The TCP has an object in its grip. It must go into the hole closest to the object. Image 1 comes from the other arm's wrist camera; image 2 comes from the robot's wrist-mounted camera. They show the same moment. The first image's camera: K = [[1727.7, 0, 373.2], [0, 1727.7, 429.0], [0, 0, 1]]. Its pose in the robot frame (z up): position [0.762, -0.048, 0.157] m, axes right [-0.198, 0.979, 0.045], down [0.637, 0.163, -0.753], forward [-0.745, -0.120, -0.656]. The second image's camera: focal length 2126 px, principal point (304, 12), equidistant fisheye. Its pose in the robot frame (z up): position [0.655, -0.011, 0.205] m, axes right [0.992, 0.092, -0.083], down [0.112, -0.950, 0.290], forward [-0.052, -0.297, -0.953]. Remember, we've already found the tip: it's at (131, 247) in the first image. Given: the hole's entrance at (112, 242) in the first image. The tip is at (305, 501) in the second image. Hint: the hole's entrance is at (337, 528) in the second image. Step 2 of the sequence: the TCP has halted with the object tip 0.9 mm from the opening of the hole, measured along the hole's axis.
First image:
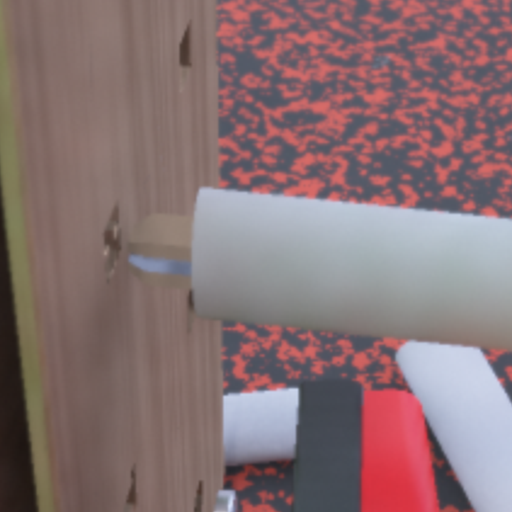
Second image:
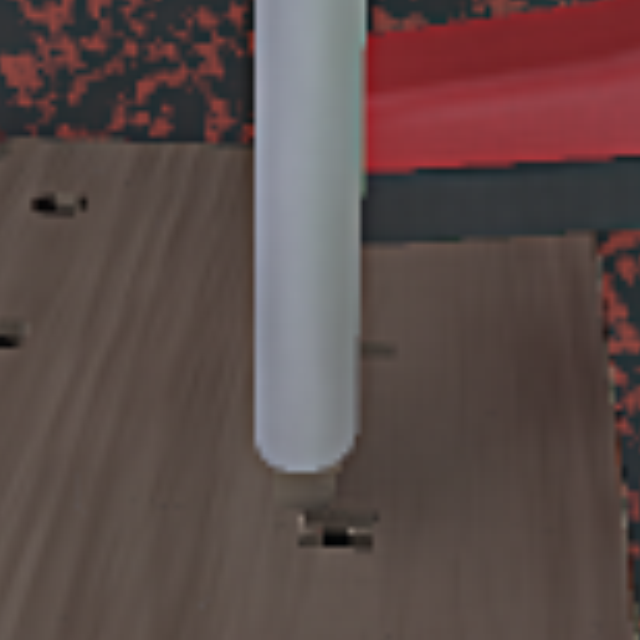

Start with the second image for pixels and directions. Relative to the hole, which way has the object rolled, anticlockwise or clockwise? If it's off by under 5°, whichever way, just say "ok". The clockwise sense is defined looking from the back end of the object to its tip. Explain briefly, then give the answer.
Across its tip, its midline runs from (285, 500) to (324, 502)
Matched to the hole, that would run from (285, 500) to (324, 502)
So it's rolled about 0°
Answer: ok

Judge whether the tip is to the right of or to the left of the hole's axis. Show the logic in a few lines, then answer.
Tip at (305, 501), hole at (337, 528)
Gap along the axis ≈ 0.9 mm
Pushed straight in, it lands at (304, 512)
Its miss has a component of 32.4 px to the left
Scale that way ≈ 14.28 px/mm
Offset = 32.4 / 14.28 = 2.3 mm
Answer: Left

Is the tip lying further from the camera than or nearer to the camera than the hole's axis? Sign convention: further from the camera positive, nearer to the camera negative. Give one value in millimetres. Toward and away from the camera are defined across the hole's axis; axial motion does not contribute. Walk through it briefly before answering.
The second image: tip at (305, 501), hole at (337, 528)
The first image: tip at (131, 247), hole at (112, 242)
Let g be the gap along the axis, d the offset away from the second image's camera, and s the offset to the right in the second image
s ≈ -2.3 mm
In the second image it looks 1.9 mm out along the axis: 0.86 g + 0.51 d = 1.9
In the first image it looks 0.2 mm across the axis (down is positive): 0.77 d + 0.64 s = 0.2
Solving: g = 0.9 mm, d = 2.2 mm
Answer: 2.2
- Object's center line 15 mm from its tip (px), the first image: (312, 265)
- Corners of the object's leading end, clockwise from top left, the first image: (134, 224), (135, 251), (128, 270), (126, 242)
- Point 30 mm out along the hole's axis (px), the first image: (484, 279)
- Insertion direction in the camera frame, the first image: [-0.99, -0.11, 0.05]
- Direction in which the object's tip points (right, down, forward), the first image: [-0.99, -0.11, 0.06]
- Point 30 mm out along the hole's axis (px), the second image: (341, 124)
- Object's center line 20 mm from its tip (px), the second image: (308, 241)
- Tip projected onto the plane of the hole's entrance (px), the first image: (120, 245)

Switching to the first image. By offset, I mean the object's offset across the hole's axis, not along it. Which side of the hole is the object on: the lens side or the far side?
the far side
